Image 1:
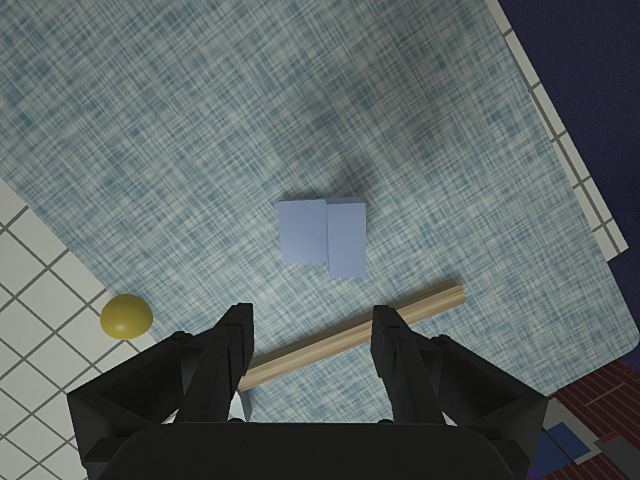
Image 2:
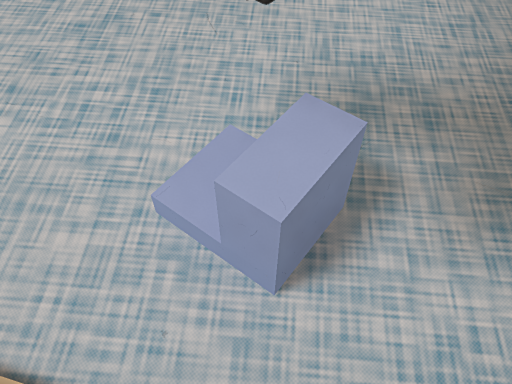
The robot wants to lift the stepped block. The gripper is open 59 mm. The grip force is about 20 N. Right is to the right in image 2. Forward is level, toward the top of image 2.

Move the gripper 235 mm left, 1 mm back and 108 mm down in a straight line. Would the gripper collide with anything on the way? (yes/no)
no
